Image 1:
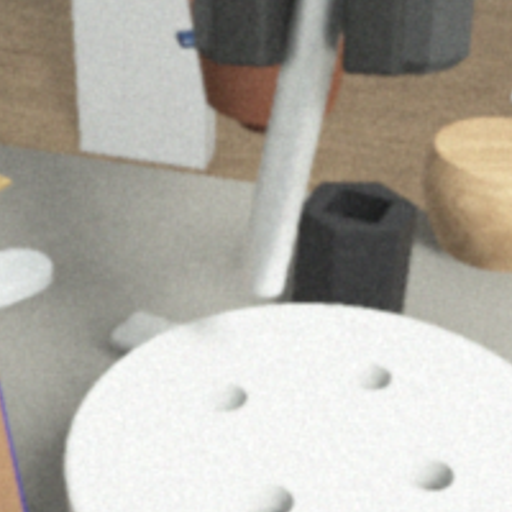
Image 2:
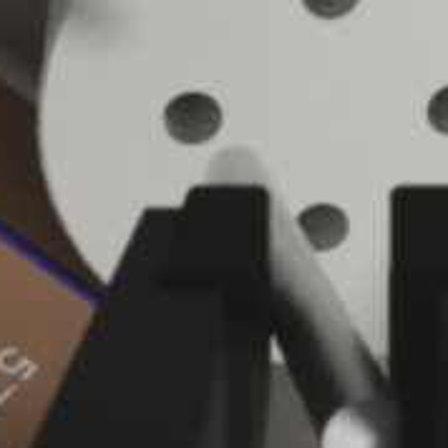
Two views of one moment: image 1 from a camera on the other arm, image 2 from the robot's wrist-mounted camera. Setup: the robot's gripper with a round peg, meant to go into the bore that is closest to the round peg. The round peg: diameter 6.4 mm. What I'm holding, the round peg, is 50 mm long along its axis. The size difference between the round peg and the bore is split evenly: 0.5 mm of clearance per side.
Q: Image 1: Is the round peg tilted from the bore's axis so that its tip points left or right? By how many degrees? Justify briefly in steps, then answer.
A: Tip at [259, 284]
30 mm back along its center line: [306, 71]
If it were straight, that would be at [269, 72]
The difference has a component of 37.4 px right
At about 8.2 px/mm, that's 37.4 / 8.2 = 4.6 mm
Its rear end leans asin(4.6 / 30) = 9° that way, so its tip points left
Answer: 9° left
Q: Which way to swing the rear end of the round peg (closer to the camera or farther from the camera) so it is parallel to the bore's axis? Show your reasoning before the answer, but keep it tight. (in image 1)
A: If it were straight, the round peg would be seen about 58° from end-on
It's seen about 62° from end-on
Its rear end leans 62 - 58 = 4° farther from the camera, so its tip points closer to the camera
Answer: Closer
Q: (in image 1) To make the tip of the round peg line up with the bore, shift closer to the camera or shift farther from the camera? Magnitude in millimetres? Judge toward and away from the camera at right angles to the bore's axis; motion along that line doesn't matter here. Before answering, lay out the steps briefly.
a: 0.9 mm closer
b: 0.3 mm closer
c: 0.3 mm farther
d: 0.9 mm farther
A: Image 1: tip at [259, 284], bore at [223, 396]
Image 2: tip at [234, 174], bore at [192, 118]
Let g be the gap along the axis, d the offset away from image 1's camera, and s the offset to the right in image 1
s ≈ 4.5 mm
In image 1 it looks 15.6 mm out along the axis: 0.79 g + 0.61 d - 0.01 s = 15.6
In image 2 it looks 6.5 mm out along the axis: 0.46 g - 0.82 d - 0.34 s = 6.5
Solving: g = 19.1 mm, d = 0.9 mm
Answer: a
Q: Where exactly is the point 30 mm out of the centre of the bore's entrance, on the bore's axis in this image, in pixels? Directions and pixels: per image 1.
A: [228, 214]
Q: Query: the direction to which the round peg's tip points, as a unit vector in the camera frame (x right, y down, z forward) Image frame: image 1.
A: [-0.21, 0.82, 0.53]
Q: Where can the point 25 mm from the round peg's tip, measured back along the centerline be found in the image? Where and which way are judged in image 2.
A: [287, 278]
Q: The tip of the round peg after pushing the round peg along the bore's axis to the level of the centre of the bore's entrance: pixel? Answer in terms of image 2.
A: [221, 96]
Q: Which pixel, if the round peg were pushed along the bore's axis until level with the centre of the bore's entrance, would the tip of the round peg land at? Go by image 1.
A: [253, 394]
